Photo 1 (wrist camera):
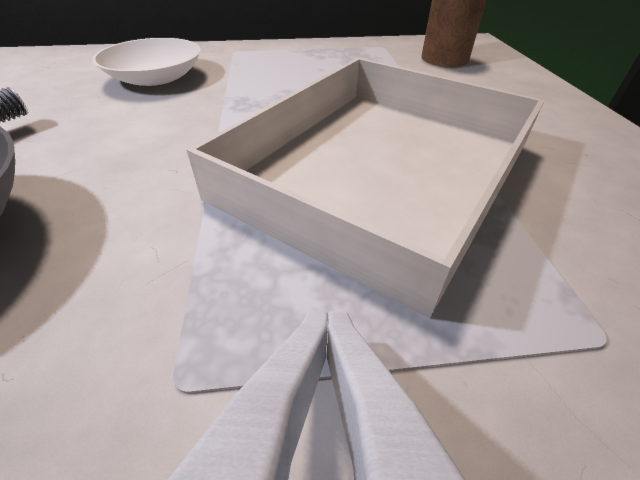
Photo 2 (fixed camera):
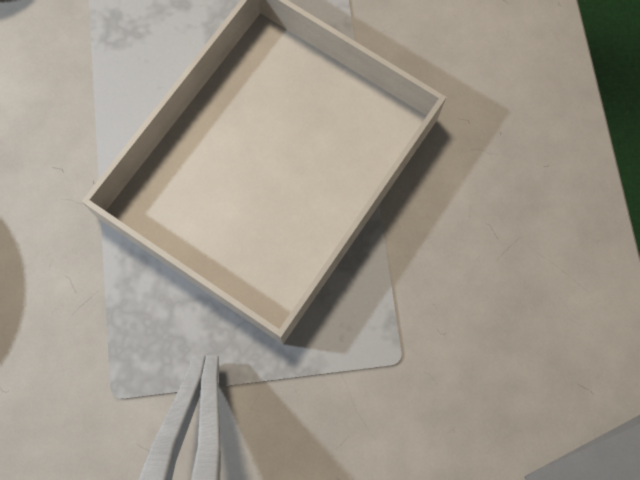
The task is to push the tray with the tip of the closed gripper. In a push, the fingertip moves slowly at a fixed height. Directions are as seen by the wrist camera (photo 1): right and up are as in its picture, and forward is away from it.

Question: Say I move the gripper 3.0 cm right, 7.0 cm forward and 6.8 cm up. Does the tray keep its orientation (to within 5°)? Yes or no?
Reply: Yes

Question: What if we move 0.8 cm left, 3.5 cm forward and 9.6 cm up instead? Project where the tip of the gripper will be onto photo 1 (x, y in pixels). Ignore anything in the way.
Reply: [312, 142]

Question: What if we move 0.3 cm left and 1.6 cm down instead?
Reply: [320, 362]

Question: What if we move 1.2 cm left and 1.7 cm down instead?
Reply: [302, 363]
